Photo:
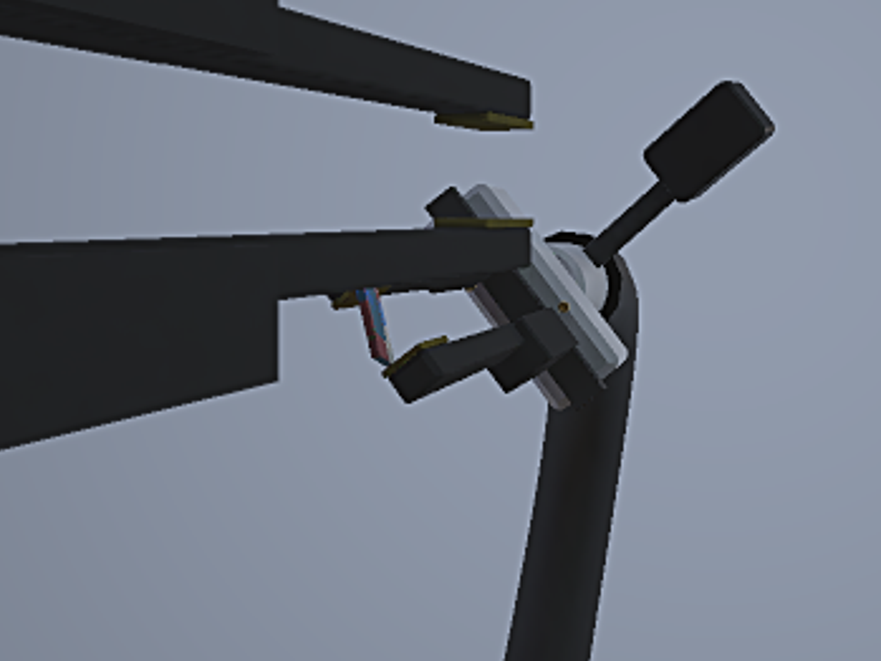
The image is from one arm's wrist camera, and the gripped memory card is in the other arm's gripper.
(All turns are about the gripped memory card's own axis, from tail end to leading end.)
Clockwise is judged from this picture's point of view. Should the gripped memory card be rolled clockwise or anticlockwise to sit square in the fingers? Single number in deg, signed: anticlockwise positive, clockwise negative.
21
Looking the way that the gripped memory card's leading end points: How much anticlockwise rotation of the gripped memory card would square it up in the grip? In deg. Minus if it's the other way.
-21
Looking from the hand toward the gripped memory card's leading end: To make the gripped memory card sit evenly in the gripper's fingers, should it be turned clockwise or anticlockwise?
clockwise
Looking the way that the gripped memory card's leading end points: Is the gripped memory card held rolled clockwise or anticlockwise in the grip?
anticlockwise
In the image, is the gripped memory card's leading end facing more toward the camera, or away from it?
toward
